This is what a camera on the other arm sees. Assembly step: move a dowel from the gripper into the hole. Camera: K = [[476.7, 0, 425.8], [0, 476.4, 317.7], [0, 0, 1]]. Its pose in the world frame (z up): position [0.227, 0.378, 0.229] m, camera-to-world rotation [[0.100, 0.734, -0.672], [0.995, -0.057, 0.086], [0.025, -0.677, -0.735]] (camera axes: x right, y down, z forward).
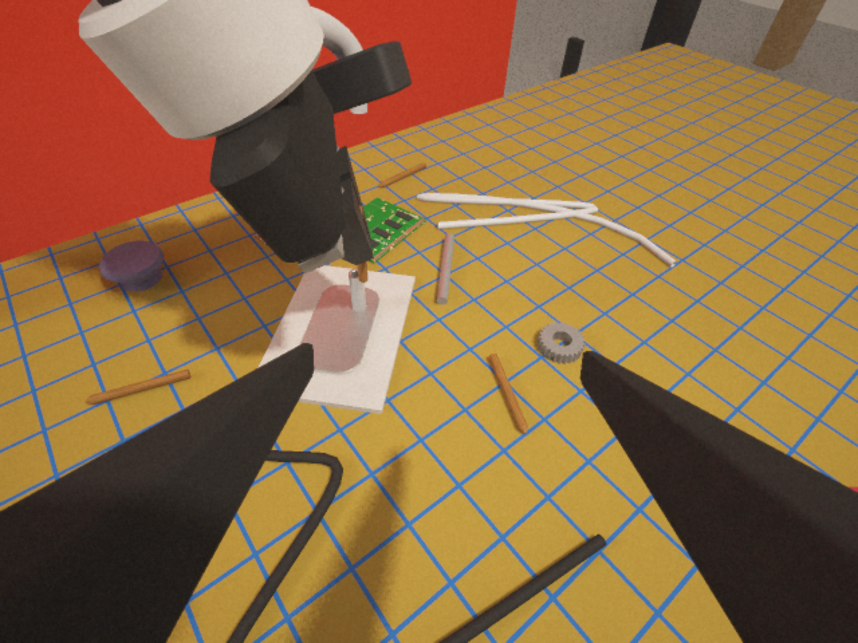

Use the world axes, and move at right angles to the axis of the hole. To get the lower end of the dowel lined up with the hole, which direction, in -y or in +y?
-y

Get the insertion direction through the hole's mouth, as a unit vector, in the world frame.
[0.00, 0.00, -1.00]

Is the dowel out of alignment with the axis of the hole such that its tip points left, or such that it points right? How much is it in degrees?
0°

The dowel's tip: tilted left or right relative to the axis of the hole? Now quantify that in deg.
0°

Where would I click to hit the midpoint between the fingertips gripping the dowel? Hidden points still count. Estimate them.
[364, 250]

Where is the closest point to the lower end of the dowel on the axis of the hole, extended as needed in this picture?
[355, 269]

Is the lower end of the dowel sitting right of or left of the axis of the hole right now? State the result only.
Right

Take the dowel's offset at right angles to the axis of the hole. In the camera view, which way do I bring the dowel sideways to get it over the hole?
To the left

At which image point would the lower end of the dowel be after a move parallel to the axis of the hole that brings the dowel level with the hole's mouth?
[364, 286]

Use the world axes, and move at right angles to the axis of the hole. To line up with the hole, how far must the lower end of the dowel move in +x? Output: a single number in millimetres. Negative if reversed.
-11.8

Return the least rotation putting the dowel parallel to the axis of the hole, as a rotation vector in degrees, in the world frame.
[0, -3, 0]

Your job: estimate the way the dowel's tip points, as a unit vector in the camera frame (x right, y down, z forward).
[-0.03, 0.64, 0.77]

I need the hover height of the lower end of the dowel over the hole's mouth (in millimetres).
3.1

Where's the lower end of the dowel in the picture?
[363, 282]

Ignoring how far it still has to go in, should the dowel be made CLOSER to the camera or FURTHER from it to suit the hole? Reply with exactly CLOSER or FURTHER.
FURTHER

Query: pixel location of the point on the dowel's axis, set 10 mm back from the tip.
[362, 270]
